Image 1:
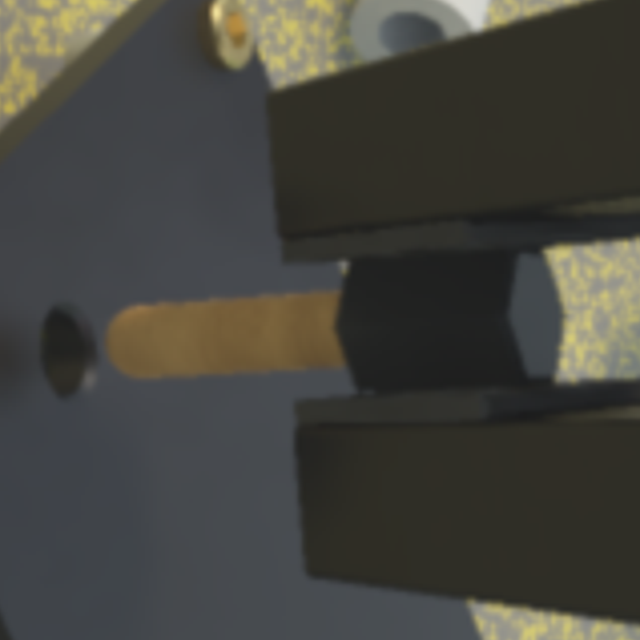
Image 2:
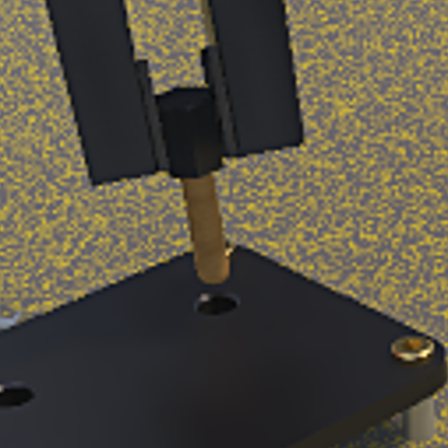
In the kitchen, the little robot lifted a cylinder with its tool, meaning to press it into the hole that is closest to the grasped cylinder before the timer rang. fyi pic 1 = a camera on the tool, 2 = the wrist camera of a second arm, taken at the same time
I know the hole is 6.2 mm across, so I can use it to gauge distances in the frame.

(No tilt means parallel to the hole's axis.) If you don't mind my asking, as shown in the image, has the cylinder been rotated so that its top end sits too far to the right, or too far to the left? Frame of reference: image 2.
Its top end sits 2° too far to the left.

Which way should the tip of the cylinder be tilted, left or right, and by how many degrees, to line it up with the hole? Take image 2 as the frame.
Left, 2 degrees

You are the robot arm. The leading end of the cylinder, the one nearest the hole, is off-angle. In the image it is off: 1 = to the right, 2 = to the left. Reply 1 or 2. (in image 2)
1
